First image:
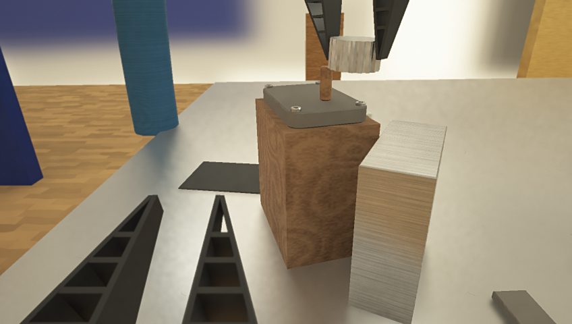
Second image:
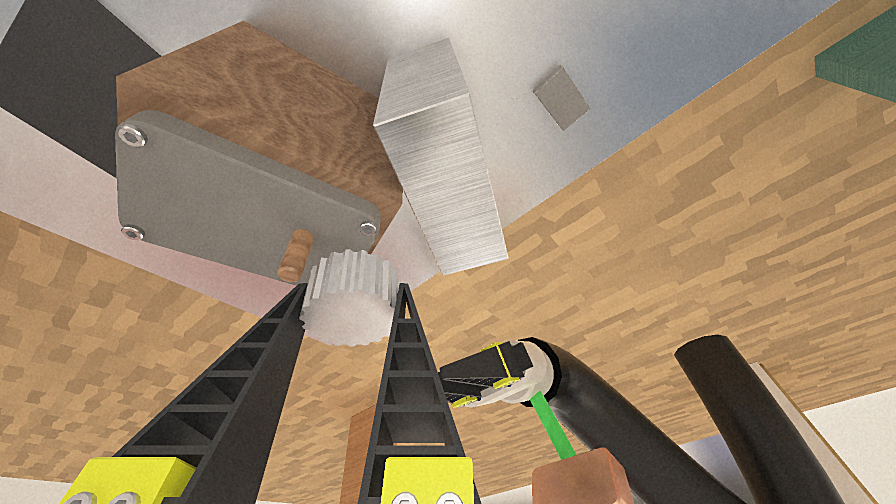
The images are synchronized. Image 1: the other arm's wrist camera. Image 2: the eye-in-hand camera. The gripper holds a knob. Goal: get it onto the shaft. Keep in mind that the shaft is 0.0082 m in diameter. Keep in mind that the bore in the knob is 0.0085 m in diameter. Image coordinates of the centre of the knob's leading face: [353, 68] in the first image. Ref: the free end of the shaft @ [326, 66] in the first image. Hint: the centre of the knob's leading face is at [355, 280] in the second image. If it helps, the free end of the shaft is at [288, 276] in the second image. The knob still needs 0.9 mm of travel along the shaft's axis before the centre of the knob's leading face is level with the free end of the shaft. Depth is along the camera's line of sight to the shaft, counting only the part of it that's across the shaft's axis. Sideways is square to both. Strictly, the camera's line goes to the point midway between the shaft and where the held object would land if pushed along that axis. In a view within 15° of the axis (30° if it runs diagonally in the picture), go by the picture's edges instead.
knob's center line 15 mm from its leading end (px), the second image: [352, 313]
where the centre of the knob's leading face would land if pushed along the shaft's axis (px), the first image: [353, 70]
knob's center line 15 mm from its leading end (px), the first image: [356, 43]
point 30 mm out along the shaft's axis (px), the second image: [260, 351]
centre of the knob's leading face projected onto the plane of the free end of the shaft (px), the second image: [355, 279]
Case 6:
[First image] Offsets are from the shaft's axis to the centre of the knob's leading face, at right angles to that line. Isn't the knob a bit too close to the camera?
Yes
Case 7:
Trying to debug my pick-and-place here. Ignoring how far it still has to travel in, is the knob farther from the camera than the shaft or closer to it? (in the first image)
Closer
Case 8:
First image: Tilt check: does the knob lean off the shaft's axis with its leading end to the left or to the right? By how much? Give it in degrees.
left, 2°
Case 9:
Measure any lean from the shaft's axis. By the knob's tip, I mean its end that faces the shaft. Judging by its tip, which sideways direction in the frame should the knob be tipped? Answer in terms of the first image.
Right
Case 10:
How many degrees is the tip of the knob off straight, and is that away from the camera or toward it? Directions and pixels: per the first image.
2°, away from the camera
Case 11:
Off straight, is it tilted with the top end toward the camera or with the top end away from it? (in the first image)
Top toward
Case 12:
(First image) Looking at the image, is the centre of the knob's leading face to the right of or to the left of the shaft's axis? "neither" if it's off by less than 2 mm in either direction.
right
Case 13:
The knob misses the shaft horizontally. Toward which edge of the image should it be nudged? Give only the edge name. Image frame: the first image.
left
